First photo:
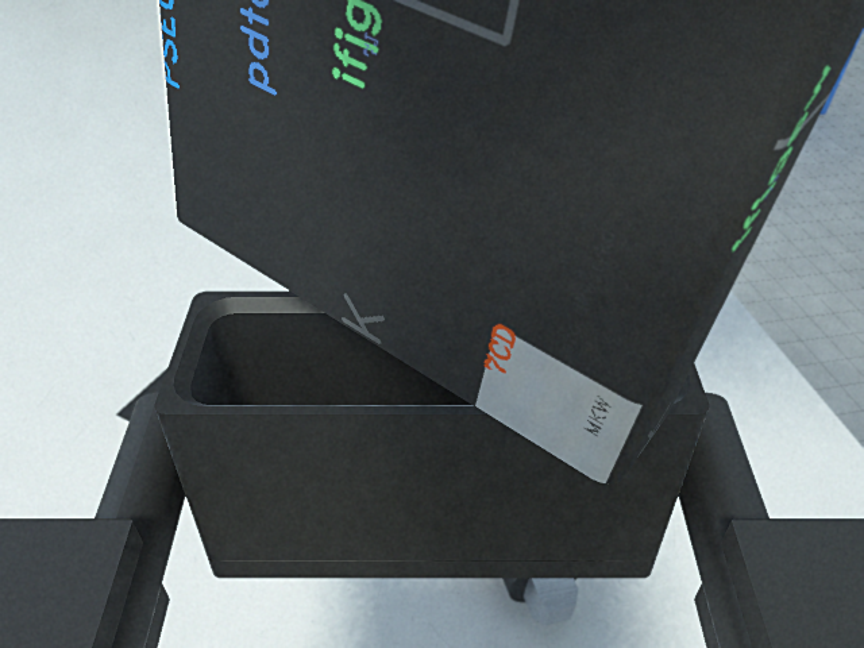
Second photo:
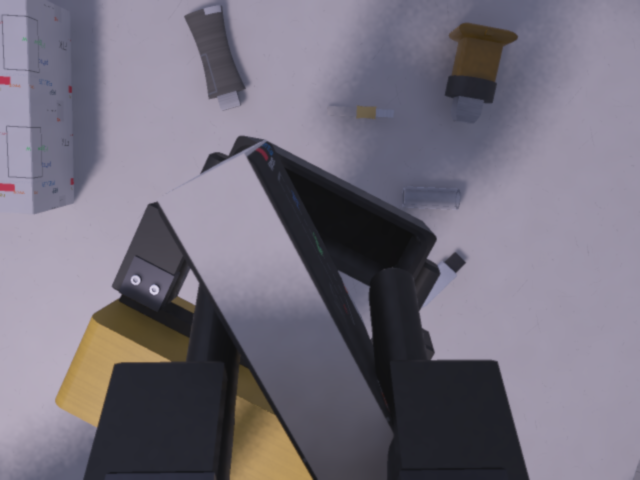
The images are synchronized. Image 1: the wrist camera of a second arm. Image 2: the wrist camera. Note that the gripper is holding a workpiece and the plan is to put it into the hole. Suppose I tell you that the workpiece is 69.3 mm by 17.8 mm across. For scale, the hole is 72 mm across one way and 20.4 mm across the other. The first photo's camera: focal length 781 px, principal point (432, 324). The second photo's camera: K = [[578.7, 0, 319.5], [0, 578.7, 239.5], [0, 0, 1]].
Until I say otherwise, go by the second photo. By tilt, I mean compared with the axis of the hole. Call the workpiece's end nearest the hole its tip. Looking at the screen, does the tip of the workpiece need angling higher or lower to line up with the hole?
Lower
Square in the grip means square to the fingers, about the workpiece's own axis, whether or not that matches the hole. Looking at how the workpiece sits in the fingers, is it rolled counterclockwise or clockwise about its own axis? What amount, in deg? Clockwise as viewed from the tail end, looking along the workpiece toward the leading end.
counterclockwise, 27 deg
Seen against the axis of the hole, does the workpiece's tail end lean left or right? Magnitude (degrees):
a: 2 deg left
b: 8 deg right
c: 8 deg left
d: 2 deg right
b
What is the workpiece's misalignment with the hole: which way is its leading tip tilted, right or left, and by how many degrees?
Left, 8 degrees
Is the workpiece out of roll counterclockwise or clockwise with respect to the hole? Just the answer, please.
clockwise
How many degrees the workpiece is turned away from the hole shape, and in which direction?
36° clockwise
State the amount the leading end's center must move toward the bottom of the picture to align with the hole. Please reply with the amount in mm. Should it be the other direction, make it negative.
-7.1
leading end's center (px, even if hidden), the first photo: (405, 305)
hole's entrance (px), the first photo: (432, 347)
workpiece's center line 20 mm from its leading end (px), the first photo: (426, 170)
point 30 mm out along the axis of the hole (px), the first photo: (432, 176)
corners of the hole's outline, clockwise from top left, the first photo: (211, 304), (652, 304), (682, 396), (181, 396)
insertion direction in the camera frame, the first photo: [0.00, 0.75, 0.67]
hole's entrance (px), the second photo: (321, 219)
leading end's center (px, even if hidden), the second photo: (294, 245)
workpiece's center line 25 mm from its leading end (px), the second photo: (295, 263)
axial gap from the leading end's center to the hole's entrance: 16.7 mm
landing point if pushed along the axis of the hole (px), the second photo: (300, 238)
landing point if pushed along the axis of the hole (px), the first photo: (407, 393)
